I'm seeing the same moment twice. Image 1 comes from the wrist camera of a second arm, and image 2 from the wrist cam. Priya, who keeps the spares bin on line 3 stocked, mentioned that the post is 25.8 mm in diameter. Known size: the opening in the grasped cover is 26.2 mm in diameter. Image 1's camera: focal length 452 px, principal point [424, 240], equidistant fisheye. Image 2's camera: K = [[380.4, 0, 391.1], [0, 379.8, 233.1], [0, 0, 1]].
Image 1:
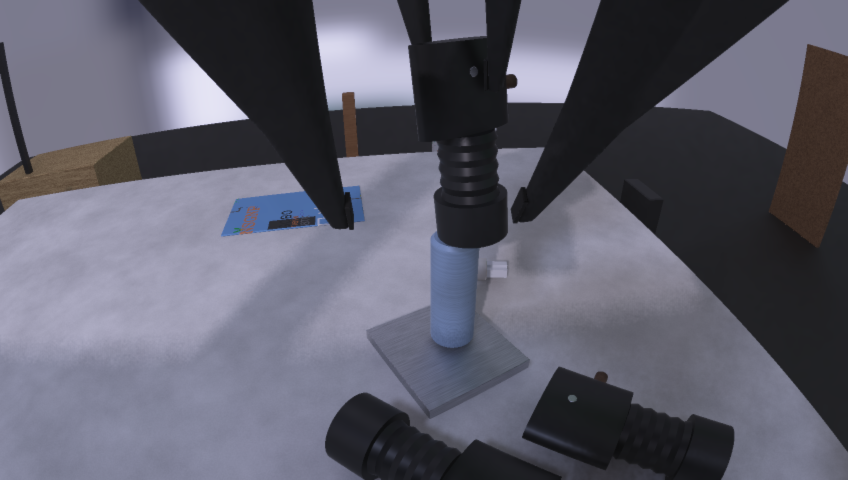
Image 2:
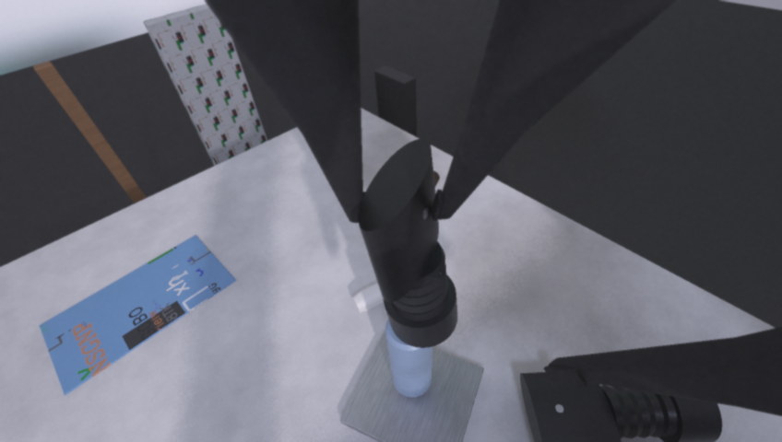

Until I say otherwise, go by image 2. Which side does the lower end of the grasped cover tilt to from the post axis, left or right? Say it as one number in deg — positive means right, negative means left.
+5
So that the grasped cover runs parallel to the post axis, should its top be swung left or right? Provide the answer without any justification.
right
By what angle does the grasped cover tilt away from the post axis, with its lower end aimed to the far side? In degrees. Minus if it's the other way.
+1
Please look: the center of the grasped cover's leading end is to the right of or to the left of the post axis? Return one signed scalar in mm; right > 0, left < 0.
+8.0
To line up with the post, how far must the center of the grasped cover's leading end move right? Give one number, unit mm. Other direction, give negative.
-8.0
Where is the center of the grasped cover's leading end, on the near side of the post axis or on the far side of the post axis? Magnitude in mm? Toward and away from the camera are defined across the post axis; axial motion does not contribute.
4.0 mm to the far side
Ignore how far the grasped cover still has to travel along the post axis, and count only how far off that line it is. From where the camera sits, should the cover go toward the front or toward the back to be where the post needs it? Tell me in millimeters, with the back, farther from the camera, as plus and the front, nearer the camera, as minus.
-4.0 mm
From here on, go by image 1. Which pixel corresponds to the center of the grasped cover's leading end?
[472, 231]
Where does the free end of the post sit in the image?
[455, 236]
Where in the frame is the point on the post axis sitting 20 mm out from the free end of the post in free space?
[456, 201]
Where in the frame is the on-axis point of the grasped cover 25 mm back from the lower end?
[469, 185]
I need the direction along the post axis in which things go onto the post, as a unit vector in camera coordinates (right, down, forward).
[0.01, 0.86, 0.51]
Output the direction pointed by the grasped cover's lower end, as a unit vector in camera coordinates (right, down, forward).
[0.10, 0.88, 0.47]
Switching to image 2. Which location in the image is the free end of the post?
[408, 326]
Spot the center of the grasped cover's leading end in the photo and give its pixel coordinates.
[423, 316]
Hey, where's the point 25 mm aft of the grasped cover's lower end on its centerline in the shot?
[418, 290]
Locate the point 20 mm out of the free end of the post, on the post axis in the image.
[407, 306]
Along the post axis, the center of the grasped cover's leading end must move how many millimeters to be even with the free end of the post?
3.5 mm
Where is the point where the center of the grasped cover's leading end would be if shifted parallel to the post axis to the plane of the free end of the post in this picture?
[423, 319]
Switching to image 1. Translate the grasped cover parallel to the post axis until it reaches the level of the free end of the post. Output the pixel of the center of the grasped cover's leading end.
[472, 237]
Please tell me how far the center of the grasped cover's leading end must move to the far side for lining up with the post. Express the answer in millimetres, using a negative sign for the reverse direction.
+0.5
